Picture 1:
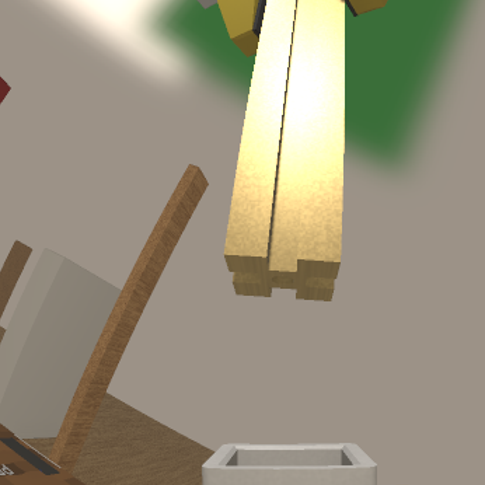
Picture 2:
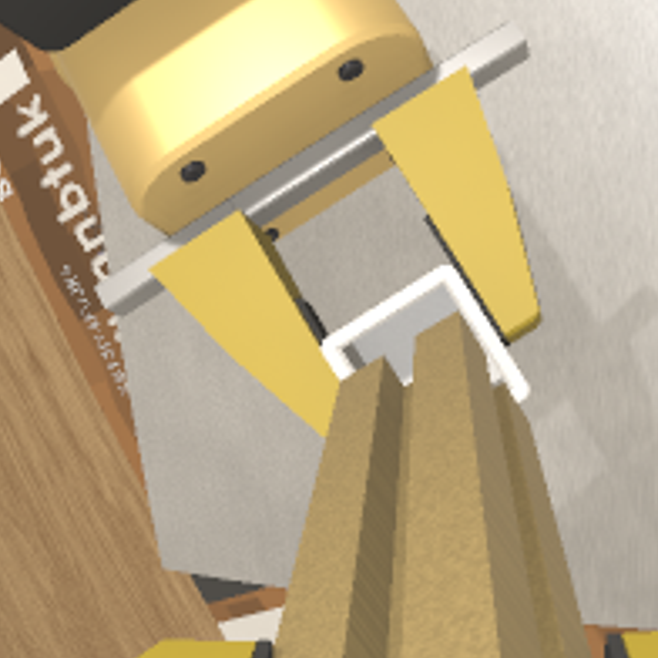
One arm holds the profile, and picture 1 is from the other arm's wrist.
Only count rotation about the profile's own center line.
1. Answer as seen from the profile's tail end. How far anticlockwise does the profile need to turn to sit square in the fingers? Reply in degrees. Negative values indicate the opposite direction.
-30

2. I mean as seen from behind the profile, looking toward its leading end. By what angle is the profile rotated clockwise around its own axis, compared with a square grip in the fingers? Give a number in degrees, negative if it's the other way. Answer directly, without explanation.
-30

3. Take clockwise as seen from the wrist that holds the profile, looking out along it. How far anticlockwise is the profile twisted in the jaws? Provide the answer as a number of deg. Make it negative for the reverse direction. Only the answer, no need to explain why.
30

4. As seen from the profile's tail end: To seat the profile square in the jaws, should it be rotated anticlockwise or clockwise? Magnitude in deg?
30° clockwise
